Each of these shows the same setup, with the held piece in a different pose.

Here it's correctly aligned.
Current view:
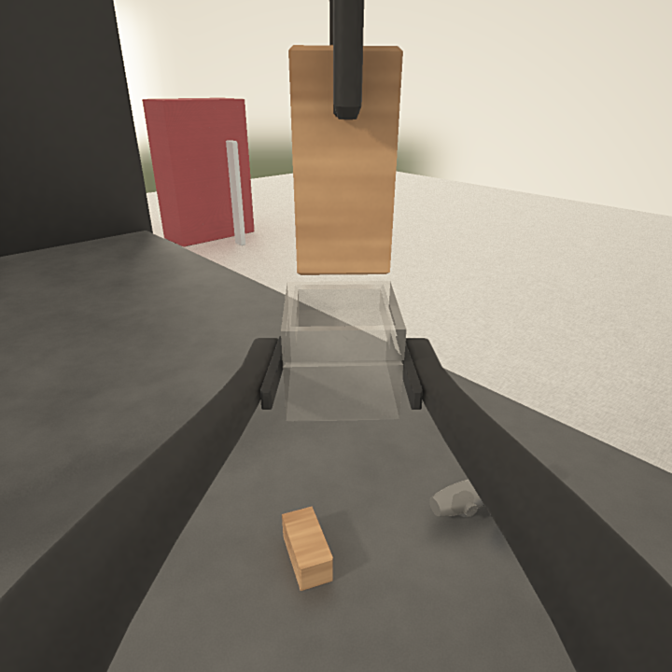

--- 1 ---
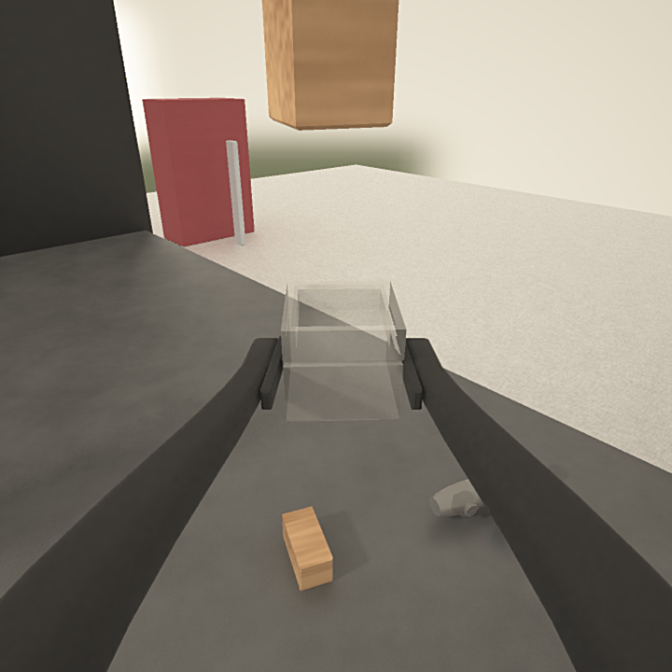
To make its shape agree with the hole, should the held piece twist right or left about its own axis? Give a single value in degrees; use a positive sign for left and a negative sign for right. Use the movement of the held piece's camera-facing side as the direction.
19

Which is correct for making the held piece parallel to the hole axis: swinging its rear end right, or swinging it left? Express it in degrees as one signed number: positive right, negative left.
0

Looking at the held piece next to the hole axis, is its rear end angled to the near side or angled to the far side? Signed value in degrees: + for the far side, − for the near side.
0

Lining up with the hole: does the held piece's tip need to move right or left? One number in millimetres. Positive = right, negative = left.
2.9
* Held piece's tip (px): [327, 123]
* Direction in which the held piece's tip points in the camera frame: [-0.01, 0.87, 0.49]

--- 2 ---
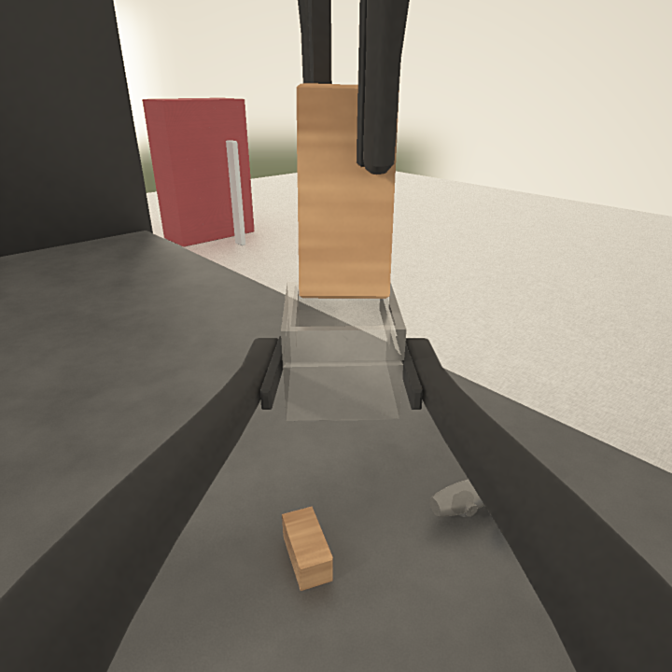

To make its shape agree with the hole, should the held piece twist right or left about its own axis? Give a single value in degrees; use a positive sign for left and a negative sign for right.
-1

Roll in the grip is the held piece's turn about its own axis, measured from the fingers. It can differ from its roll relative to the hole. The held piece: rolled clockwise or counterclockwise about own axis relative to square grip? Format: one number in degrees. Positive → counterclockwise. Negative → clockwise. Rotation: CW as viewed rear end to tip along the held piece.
-21

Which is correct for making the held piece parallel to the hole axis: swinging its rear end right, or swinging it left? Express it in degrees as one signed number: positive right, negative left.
0

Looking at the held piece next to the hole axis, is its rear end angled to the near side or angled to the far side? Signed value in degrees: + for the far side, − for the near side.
11

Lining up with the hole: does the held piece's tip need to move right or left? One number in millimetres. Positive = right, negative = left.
-0.3
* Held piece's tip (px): [342, 289]
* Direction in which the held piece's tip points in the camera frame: [-0.01, 0.95, 0.32]

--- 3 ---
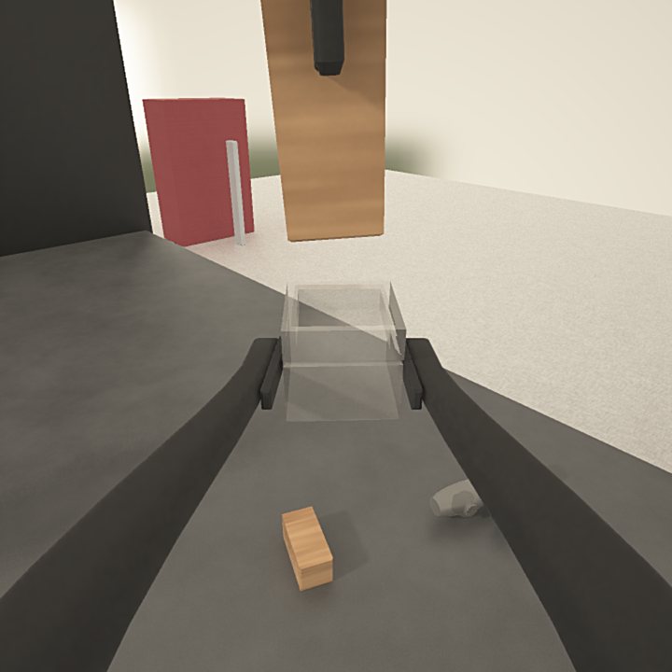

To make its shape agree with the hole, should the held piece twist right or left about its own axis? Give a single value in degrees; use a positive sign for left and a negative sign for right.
2

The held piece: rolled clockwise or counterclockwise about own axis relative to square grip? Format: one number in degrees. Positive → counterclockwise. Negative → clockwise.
0

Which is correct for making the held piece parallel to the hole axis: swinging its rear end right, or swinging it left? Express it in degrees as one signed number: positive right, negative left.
3

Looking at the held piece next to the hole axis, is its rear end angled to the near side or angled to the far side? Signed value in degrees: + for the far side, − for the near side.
-7

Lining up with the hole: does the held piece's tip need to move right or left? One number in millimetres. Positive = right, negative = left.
1.8
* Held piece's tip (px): [333, 221]
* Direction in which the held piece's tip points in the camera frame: [0.04, 0.80, 0.60]

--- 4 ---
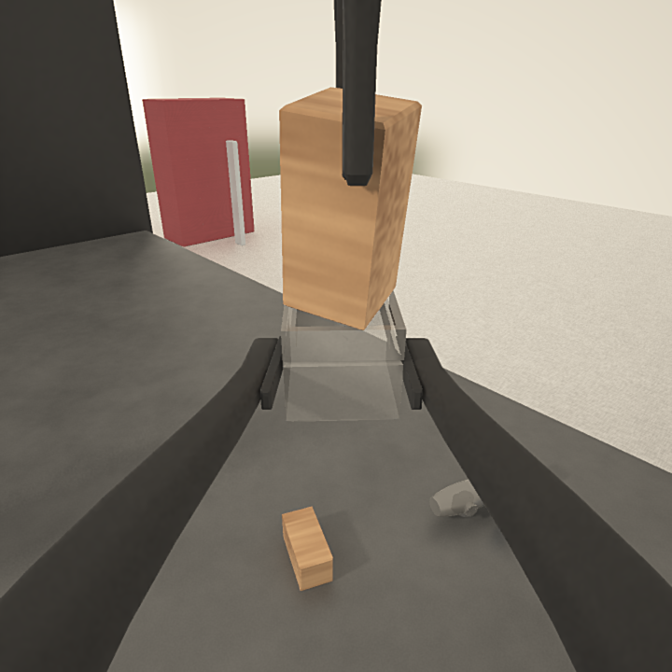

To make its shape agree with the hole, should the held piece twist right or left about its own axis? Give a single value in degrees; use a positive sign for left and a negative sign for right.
-27

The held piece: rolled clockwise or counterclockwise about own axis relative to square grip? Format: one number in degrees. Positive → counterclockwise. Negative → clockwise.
-27

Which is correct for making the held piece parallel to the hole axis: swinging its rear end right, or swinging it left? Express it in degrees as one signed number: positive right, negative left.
-3

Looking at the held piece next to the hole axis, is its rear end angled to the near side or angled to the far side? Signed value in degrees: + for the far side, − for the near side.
-9

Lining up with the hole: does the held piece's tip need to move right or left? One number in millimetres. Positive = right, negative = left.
0.0
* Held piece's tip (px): [341, 298]
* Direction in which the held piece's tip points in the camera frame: [-0.06, 0.78, 0.62]

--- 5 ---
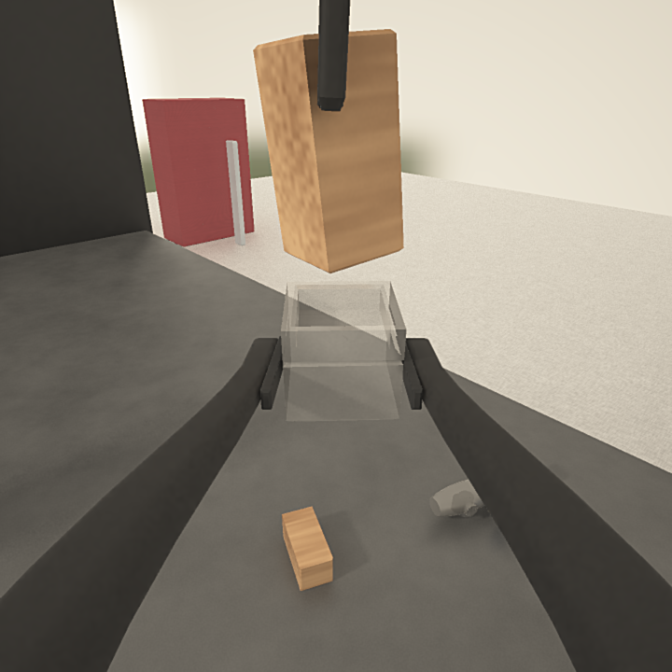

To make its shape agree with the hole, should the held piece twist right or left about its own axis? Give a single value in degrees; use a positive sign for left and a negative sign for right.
31

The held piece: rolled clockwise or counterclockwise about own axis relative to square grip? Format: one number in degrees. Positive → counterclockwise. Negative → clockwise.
31

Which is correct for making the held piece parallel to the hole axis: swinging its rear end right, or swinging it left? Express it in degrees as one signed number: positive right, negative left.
6

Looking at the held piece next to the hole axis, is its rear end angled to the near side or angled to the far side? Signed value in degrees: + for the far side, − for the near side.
1

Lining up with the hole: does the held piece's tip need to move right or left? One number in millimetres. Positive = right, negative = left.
-0.2
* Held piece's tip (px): [342, 252]
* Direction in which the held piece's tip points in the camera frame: [0.09, 0.87, 0.48]

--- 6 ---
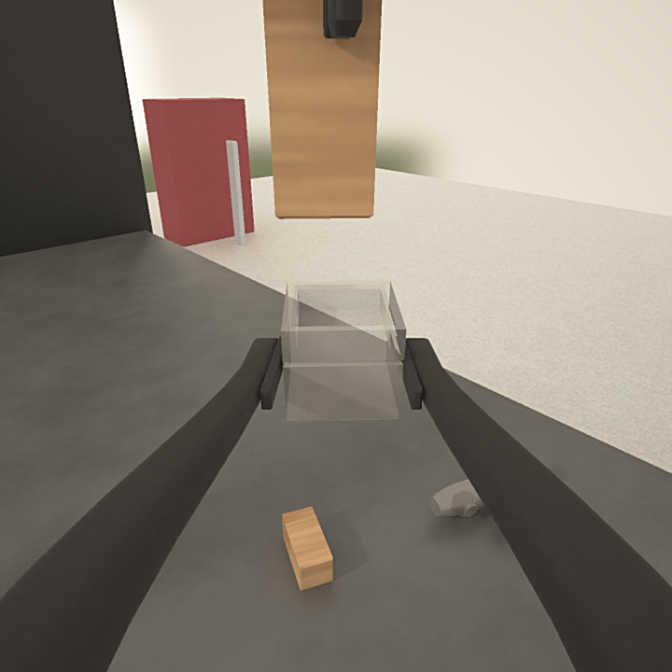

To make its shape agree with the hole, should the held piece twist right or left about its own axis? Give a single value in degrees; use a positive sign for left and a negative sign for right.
1

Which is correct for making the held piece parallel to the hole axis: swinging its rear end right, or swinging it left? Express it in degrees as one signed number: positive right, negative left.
0

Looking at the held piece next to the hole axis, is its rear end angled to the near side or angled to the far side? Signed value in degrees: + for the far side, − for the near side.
0

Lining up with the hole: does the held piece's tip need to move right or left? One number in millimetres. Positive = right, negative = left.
3.8
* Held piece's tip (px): [323, 207]
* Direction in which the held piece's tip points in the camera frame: [-0.01, 0.87, 0.49]

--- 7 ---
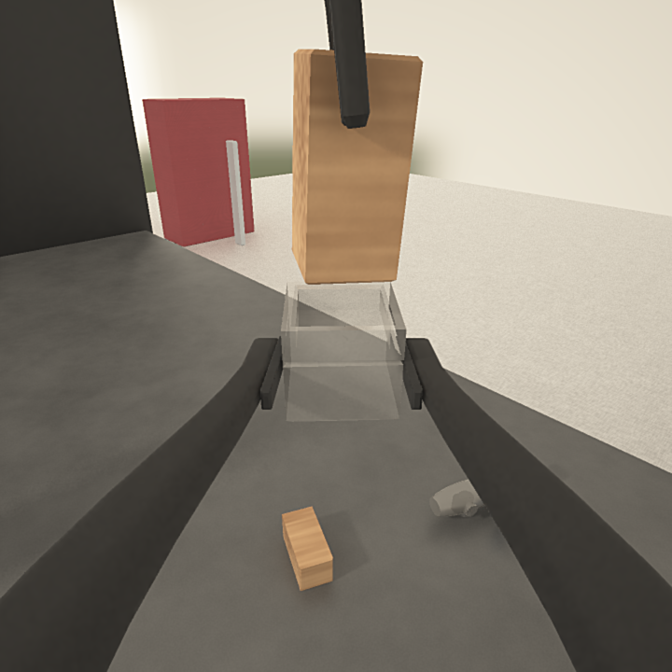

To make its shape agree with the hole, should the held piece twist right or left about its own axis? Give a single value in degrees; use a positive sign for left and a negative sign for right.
10

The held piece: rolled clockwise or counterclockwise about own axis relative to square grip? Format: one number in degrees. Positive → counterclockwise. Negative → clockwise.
10

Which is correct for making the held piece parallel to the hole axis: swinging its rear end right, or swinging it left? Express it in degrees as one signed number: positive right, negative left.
-3

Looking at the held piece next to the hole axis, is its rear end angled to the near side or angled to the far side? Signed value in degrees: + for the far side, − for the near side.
0

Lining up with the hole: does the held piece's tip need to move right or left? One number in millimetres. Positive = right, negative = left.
0.1
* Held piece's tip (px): [341, 267]
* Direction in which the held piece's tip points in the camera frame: [-0.06, 0.87, 0.49]
